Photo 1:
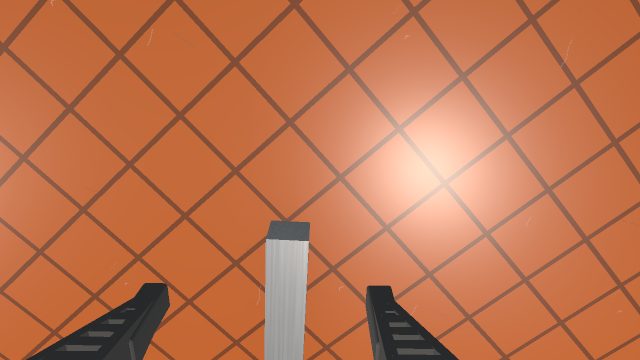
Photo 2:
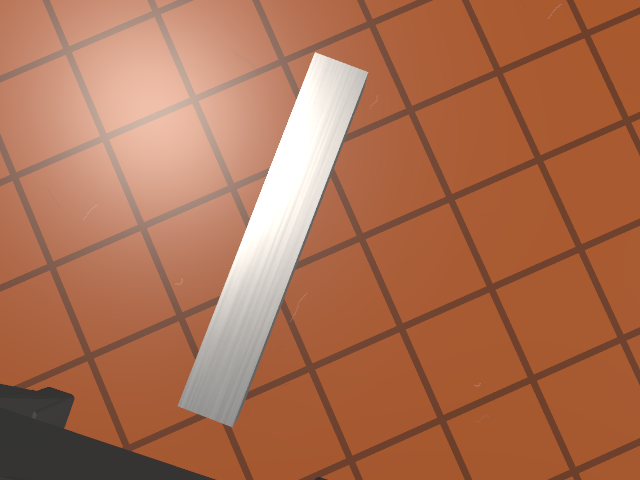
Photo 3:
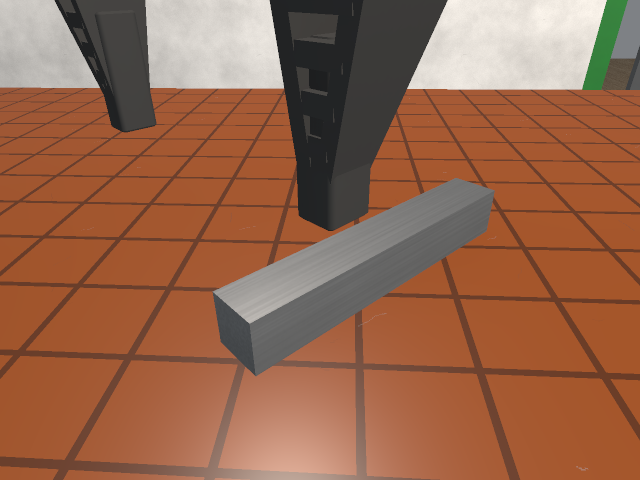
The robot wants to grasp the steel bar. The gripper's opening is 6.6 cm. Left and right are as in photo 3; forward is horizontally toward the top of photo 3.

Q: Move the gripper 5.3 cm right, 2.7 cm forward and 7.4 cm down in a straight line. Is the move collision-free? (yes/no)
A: no
